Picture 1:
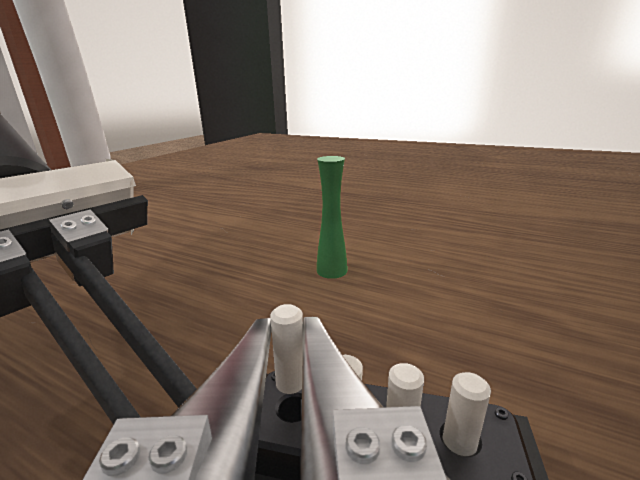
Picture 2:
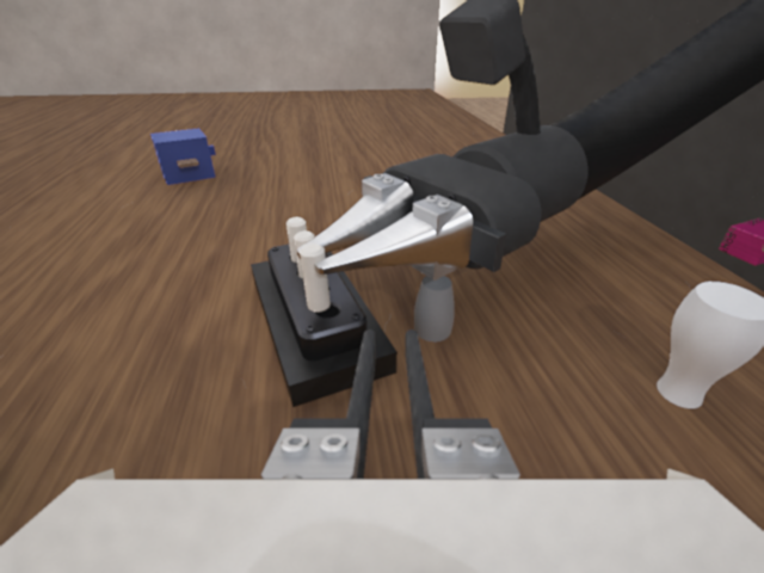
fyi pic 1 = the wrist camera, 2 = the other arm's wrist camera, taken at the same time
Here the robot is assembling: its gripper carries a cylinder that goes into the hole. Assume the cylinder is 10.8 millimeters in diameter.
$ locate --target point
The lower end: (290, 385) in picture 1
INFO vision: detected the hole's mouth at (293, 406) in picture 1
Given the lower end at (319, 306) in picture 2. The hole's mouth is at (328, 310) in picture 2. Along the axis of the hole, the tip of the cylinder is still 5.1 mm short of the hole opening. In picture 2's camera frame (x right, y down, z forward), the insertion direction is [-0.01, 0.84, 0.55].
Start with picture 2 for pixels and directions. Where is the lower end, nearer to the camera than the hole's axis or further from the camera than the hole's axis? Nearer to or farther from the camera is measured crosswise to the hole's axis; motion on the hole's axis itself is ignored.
nearer
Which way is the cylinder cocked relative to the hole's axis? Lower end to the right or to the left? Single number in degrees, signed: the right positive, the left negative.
1
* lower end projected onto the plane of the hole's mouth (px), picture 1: (291, 395)
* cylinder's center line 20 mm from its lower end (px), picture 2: (314, 272)
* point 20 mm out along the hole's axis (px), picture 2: (325, 277)
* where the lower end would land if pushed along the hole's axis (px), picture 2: (320, 315)
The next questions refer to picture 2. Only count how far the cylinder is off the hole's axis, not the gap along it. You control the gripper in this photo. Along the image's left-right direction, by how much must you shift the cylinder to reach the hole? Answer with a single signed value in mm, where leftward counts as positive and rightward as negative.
-4.2 mm
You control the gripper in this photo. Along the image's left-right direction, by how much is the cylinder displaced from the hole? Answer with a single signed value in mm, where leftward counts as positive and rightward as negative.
+4.2 mm
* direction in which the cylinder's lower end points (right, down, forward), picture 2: [0.01, 0.84, 0.55]
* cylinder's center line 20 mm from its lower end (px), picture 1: (288, 342)
